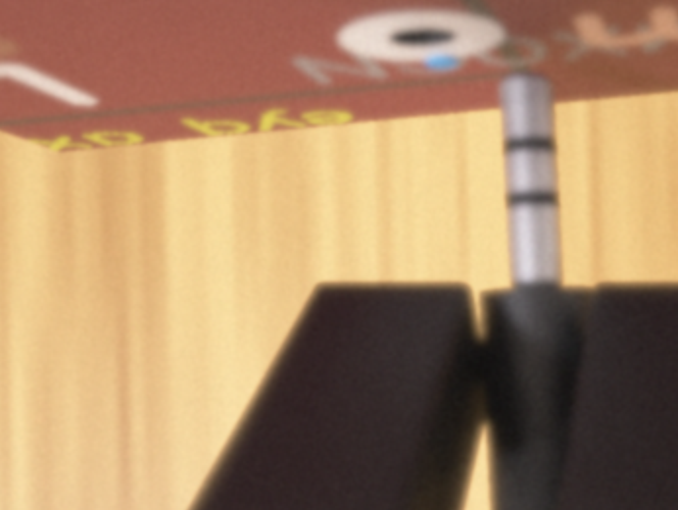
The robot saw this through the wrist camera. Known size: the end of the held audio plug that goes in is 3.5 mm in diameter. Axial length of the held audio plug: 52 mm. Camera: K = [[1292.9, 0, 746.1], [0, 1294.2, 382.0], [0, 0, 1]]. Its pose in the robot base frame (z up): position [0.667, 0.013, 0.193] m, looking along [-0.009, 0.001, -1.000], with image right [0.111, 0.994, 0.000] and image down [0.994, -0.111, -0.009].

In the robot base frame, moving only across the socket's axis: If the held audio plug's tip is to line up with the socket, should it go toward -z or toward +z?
+z
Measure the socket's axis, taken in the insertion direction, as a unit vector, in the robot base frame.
[-1.00, 0.01, 0.00]
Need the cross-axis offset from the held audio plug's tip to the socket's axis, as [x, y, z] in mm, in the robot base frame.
[-0.1, -5.3, 5.2]
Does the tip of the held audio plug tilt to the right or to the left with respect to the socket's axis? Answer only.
right
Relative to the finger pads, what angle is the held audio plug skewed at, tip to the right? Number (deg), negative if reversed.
-3
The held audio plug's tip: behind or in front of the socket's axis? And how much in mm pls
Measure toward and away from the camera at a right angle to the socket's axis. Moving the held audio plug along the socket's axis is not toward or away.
behind, 4 mm
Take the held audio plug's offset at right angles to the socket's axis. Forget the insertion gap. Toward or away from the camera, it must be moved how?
Toward the camera
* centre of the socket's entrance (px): (422, 37)
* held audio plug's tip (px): (526, 76)
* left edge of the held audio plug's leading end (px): (507, 76)
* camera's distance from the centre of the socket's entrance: 8.5 cm
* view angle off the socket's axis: 74°
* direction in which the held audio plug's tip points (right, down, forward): [-0.05, -1.00, 0.00]
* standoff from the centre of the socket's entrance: 2 mm
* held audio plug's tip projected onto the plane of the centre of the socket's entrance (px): (523, 51)
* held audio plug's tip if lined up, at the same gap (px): (425, 64)
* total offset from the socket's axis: 7 mm
